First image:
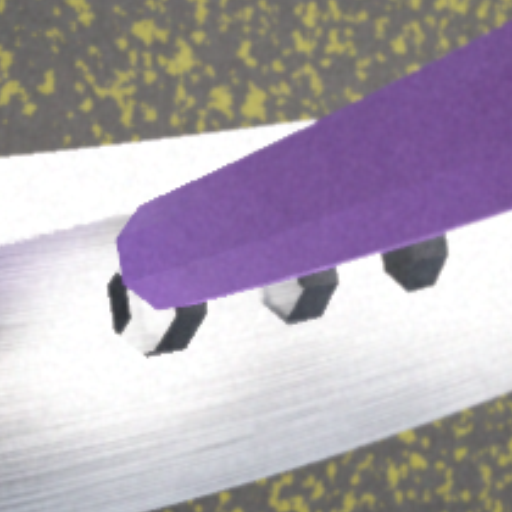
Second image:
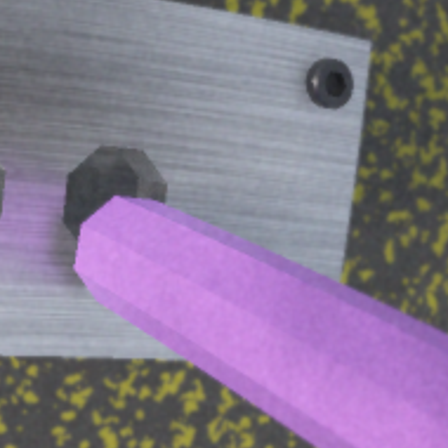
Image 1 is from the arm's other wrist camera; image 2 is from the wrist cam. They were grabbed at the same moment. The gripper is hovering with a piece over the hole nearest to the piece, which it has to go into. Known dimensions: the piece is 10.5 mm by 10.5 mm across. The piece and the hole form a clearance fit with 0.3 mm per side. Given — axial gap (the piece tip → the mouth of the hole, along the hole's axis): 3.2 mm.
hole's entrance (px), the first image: [158, 299]
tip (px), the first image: [167, 254]
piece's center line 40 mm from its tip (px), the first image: [432, 155]
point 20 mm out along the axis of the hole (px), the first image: [277, 286]
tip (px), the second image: [125, 250]
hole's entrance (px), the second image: [116, 202]
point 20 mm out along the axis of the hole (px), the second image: [219, 234]
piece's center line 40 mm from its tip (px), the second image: [398, 402]
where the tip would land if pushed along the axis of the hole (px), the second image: [111, 245]
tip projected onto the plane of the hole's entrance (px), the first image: [151, 257]
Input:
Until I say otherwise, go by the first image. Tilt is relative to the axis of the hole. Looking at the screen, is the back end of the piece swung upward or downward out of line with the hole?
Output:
upward
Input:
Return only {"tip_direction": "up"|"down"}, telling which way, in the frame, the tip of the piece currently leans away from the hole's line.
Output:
{"tip_direction": "down"}
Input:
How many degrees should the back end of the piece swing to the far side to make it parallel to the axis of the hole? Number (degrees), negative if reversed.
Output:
3
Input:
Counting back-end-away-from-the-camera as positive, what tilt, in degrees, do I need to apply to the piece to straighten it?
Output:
3 degrees
